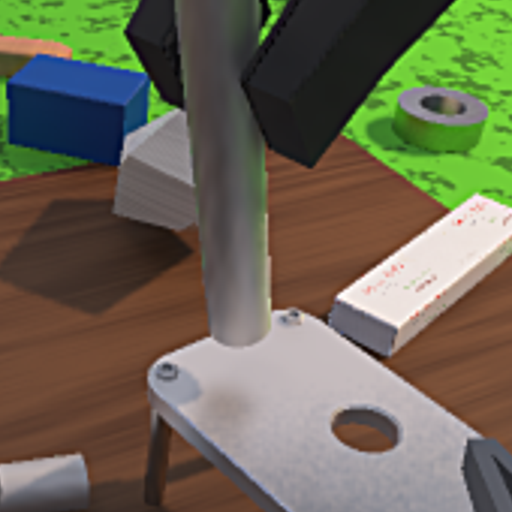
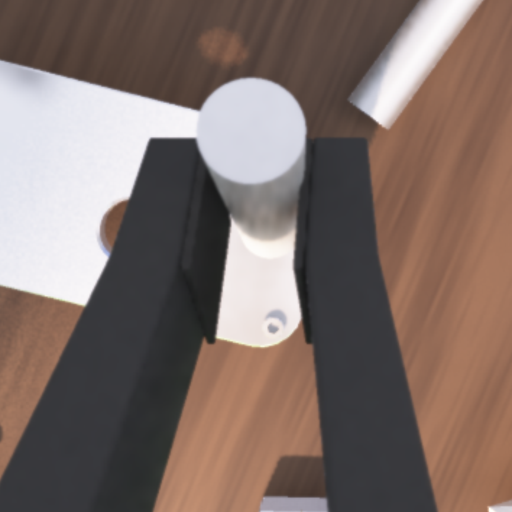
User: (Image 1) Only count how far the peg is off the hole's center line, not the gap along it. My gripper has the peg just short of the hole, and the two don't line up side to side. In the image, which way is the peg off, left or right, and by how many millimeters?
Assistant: Left, 29.6 mm
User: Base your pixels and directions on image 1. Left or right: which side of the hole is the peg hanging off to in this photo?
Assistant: left
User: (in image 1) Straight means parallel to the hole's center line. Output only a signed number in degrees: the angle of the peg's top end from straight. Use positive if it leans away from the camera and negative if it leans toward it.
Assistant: -11
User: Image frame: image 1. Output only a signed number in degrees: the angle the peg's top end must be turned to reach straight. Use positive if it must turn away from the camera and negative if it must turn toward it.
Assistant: 11
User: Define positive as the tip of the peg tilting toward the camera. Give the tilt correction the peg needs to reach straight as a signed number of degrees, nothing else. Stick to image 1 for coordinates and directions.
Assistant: 11
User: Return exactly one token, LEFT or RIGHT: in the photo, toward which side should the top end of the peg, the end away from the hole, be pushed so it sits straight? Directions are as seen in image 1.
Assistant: RIGHT
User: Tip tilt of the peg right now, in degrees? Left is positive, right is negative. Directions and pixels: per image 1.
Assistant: -9°
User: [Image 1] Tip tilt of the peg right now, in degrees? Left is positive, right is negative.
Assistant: -9°
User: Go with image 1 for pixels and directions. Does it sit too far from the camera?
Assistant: Yes.
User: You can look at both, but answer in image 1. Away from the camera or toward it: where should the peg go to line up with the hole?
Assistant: Toward it
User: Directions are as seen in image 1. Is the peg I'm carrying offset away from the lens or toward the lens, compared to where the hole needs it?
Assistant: It's offset away from the lens.
